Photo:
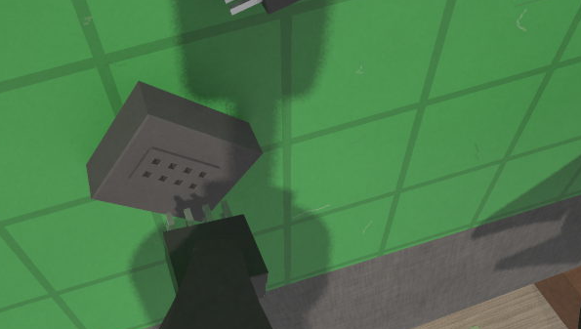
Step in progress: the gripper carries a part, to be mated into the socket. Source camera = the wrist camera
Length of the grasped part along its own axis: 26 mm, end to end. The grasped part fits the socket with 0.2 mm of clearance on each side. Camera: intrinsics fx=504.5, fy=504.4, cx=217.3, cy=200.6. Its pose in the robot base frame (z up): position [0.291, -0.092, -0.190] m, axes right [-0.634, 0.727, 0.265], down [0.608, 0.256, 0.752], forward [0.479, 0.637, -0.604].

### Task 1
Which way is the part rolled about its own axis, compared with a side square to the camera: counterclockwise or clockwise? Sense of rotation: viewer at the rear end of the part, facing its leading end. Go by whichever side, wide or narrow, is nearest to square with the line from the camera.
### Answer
Clockwise
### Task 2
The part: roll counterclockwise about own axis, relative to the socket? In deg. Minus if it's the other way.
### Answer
33.8
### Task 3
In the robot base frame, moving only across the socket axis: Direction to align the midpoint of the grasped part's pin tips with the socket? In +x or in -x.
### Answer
-x
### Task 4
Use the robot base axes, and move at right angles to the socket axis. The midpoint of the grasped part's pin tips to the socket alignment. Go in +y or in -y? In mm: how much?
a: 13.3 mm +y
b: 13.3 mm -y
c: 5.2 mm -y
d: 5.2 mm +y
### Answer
c
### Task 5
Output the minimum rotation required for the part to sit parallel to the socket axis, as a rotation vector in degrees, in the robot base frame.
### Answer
[0, 2, 0]
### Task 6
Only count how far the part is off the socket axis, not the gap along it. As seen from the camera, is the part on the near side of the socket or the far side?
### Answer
far
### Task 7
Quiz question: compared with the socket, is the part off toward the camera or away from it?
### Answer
Away from it
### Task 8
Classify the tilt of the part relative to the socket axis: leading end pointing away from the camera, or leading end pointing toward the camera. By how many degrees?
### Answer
Away, 1.6 deg
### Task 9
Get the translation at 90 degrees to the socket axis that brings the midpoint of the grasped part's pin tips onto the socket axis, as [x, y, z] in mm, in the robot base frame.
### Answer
[-1.5, -5.2, 0.0]
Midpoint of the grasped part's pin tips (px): (196, 214)
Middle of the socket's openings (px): (175, 175)
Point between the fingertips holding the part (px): (217, 267)
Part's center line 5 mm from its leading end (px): (201, 228)
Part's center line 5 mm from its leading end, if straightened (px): (200, 228)
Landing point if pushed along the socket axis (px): (186, 184)
